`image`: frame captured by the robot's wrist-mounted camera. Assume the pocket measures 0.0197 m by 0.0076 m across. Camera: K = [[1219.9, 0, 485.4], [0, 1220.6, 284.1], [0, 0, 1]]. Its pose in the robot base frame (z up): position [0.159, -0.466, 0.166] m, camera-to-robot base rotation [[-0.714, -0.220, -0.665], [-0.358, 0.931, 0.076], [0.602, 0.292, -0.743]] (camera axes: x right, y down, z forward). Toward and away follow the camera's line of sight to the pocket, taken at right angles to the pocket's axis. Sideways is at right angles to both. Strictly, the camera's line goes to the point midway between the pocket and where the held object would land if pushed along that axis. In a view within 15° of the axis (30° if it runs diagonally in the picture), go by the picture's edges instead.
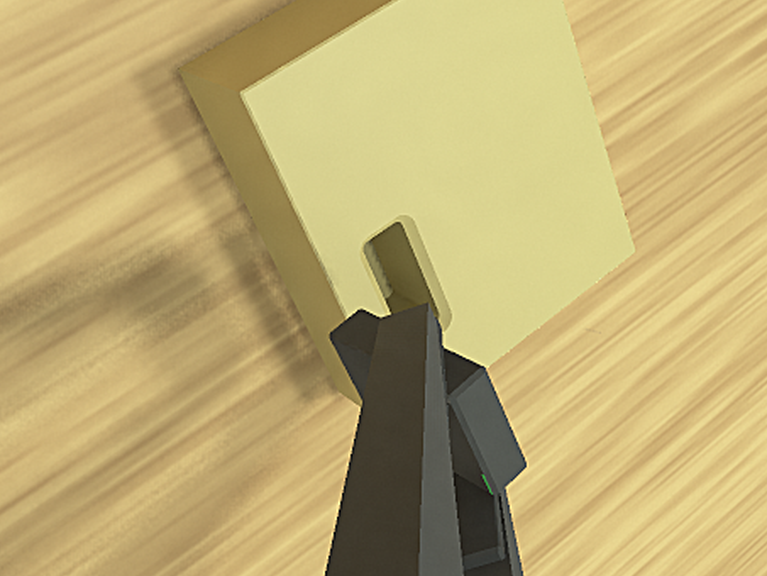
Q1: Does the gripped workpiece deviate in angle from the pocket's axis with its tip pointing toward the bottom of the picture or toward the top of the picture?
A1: down
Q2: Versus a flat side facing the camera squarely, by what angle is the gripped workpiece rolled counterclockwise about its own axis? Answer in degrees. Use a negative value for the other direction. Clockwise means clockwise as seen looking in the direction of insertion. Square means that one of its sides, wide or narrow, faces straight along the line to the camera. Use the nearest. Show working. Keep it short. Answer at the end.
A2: Across its tip, its midline runs from [353, 378] to [380, 356]
Square to the camera, that would run from [358, 383] to [375, 351]
So it's rolled about 28° clockwise
Final answer: -28
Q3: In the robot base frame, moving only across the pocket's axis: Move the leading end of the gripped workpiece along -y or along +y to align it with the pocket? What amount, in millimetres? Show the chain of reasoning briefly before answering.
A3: Move toward the bottom of the picture ≈ -13.5 mm, along [0.22, 0.98, 0.00]
Move to the far side ≈ 6.5 mm, along [-0.98, 0.22, 0.00]
y: -13.5 × 0.98 + 6.5 × 0.22 = -11.8 mm
Final answer: 11.8 mm -y
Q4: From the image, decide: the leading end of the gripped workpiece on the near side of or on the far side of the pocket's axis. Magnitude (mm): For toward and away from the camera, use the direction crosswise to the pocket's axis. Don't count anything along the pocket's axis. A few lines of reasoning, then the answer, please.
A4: Tip at [366, 367], pocket at [407, 286]
Gap along the axis ≈ 9.5 mm
Pushed straight in, it lands at [333, 345]
Its miss has a component of 33.8 px to the near side
Scale that way ≈ 5.22 px/mm
Offset = 33.8 / 5.22 = 6.5 mm
Final answer: 6.5 mm to the near side
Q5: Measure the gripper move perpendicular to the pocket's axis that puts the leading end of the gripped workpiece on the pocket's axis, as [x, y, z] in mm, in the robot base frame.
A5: [-9.2, -11.7, 0.0]
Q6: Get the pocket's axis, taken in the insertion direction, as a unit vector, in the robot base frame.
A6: [0.00, 0.00, -1.00]
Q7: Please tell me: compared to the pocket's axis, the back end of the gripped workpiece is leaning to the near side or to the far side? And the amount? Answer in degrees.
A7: 2° to the far side
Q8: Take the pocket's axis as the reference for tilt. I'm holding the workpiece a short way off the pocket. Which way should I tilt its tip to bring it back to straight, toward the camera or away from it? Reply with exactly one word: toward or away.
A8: away
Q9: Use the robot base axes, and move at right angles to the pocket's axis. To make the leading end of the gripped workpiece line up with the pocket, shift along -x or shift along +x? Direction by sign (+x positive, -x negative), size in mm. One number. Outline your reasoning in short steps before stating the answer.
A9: Move toward the bottom of the picture ≈ -13.5 mm, along [0.22, 0.98, 0.00]
Move to the far side ≈ 6.5 mm, along [-0.98, 0.22, 0.00]
x: -13.5 × 0.22 + 6.5 × -0.98 = -9.3 mm
Final answer: -9.3
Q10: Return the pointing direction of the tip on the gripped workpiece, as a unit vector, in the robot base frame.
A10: [0.04, 0.05, -1.00]
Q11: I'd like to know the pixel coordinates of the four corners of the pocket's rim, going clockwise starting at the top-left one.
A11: [365, 248], [405, 221], [446, 321], [410, 348]
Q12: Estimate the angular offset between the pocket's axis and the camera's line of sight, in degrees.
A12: 39
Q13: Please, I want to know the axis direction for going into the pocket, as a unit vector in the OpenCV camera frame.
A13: [-0.60, -0.29, 0.74]
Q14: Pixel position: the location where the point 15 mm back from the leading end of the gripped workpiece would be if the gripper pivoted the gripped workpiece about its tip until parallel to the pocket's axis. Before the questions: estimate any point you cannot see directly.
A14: [426, 406]
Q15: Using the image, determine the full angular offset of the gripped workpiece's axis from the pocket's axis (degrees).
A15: 4
